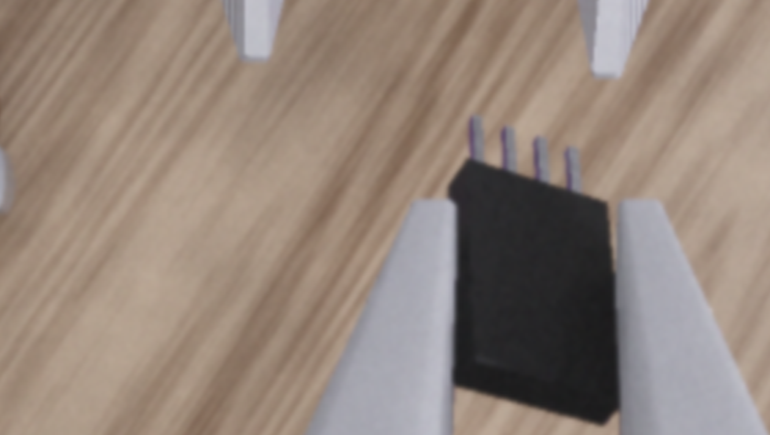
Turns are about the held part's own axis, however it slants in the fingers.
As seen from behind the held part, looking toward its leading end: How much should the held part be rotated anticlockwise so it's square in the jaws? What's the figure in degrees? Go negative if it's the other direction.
27

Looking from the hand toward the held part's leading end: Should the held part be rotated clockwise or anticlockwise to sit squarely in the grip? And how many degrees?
27° anticlockwise

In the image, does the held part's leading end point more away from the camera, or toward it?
Away

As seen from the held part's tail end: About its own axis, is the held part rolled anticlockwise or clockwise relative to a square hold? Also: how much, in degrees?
27° clockwise
